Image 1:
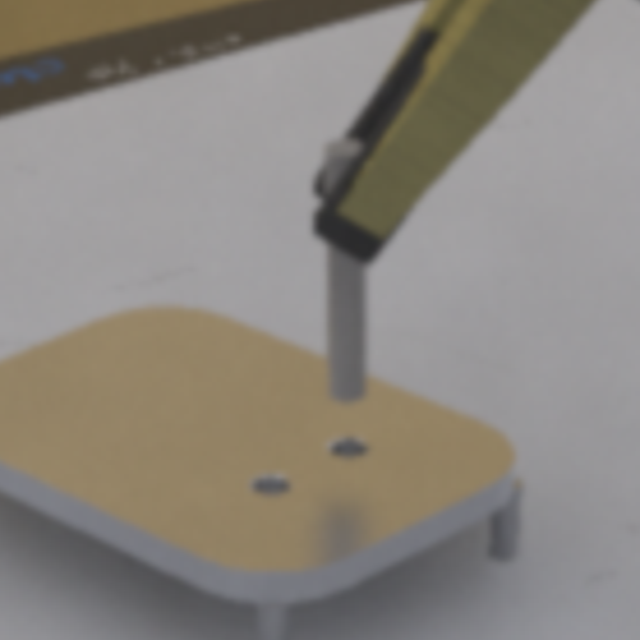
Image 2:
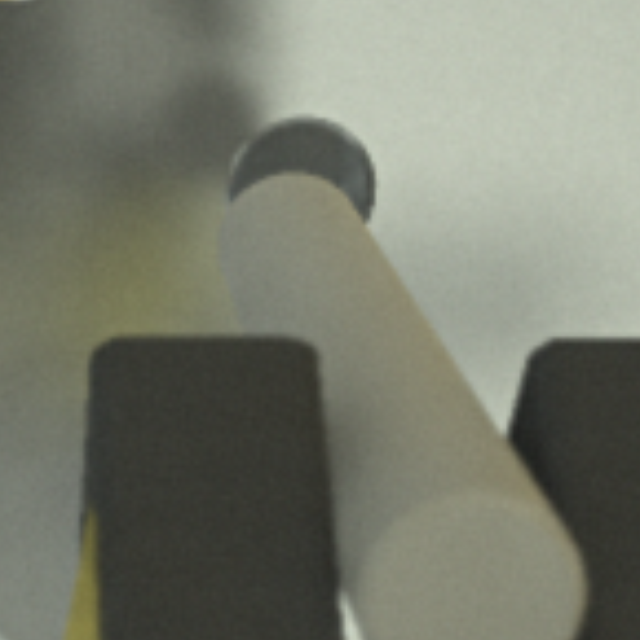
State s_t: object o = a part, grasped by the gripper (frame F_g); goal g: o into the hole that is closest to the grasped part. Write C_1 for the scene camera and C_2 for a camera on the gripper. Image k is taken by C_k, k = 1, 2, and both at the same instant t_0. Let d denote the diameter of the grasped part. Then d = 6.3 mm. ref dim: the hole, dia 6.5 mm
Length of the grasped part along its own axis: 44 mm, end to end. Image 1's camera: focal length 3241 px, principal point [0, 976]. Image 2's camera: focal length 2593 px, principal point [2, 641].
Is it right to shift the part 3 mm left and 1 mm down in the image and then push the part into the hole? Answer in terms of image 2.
Not yet. That move goes the wrong way. Swing the part's rear end 4 deg right and 2 deg down in the image, pivoting on its leading end. Shift the part 3 mm right and 1 mm down in the image. Then push it straight in.
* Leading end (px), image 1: [347, 394]
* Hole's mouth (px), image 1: [348, 447]
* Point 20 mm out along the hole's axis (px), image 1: [352, 338]
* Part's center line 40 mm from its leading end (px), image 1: [344, 172]
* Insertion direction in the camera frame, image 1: [0.03, 0.81, 0.59]
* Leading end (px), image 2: [289, 243]
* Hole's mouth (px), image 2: [300, 192]
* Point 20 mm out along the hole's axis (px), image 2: [390, 313]
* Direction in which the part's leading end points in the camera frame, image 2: [-0.01, -0.37, 0.93]
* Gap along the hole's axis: 11 mm
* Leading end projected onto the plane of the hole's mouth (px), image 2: [247, 182]
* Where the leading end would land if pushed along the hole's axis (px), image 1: [345, 454]
